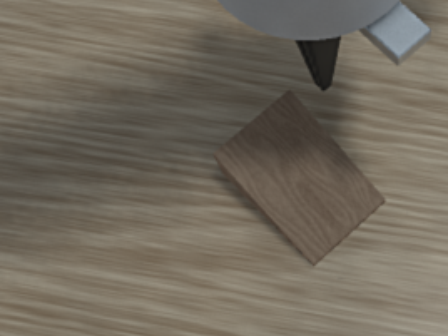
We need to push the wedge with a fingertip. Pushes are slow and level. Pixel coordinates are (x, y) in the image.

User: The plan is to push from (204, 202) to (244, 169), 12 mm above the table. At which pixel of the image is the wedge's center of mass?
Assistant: (290, 169)

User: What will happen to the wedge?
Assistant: It slides, and turns clockwise by about 10° (seen from above).
